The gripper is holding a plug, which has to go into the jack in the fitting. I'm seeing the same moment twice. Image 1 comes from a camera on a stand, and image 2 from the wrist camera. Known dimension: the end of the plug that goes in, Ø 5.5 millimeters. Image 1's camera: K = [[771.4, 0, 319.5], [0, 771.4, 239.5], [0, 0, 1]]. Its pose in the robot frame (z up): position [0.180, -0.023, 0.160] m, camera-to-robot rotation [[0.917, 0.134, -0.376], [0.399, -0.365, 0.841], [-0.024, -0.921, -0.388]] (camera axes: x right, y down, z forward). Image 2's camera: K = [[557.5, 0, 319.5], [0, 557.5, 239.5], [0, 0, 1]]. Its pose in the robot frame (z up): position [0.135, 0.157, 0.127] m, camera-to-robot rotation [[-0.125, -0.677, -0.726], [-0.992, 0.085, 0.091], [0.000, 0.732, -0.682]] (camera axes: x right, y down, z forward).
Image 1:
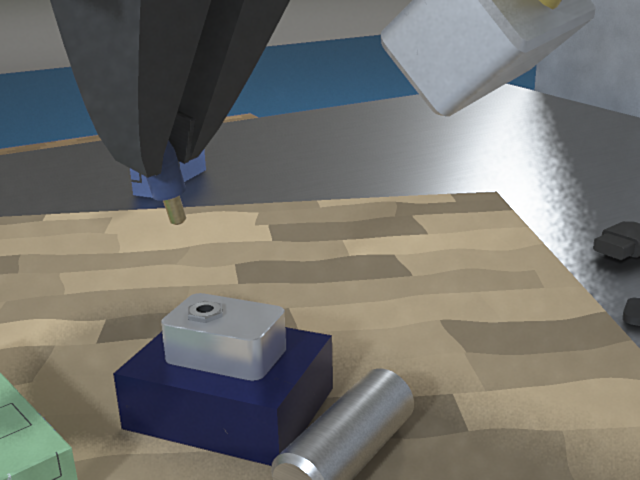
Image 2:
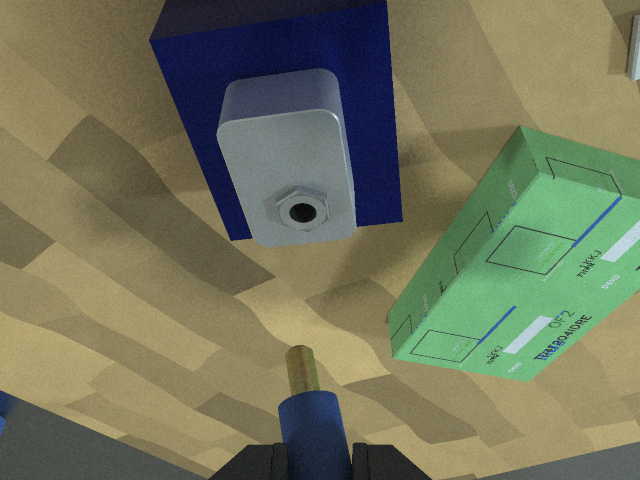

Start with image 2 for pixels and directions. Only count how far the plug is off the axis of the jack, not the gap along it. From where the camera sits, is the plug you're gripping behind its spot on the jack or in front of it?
Behind
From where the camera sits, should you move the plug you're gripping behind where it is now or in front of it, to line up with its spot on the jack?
In front
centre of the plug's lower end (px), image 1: (178, 222)
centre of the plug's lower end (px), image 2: (298, 349)
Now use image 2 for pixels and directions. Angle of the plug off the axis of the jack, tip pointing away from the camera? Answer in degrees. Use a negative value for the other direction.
-4
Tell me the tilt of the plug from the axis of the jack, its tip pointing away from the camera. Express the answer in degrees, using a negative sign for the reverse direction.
-4
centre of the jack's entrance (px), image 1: (204, 308)
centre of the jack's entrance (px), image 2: (302, 213)
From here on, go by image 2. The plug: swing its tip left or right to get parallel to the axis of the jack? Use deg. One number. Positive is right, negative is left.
+11
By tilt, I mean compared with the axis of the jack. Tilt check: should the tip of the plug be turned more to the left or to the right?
right
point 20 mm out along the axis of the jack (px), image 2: (300, 284)
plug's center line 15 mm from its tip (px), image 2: (311, 425)
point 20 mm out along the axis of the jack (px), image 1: (199, 254)
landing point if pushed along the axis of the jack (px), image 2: (301, 238)
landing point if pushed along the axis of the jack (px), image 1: (187, 302)
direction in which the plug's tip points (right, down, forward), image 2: [-0.18, -0.77, 0.61]
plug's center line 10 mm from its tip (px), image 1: (170, 195)
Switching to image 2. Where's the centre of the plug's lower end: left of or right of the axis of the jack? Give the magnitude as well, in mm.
0.1 mm left
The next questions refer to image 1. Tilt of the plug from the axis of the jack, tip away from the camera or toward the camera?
away
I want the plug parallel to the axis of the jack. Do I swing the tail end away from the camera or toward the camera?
away
